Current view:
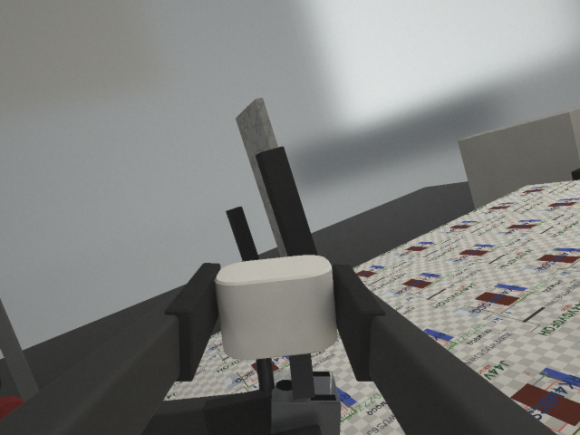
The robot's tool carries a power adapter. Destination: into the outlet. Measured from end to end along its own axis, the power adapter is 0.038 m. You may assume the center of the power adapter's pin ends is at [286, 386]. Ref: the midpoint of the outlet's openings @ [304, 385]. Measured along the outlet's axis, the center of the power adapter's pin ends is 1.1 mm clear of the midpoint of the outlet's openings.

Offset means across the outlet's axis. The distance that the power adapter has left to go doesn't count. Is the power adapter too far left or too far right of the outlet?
left
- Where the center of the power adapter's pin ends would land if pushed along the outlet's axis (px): [286, 389]
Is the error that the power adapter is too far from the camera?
No
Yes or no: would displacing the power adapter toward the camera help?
No
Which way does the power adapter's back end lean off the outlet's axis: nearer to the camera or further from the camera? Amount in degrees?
Nearer, 0.7°
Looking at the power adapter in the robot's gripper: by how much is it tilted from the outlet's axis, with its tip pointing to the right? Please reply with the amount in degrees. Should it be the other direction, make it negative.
6.8
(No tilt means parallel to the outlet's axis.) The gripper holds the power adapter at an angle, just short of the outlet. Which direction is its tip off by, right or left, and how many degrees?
Right, 6.8 degrees
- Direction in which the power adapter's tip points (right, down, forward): [0.10, 0.99, 0.14]
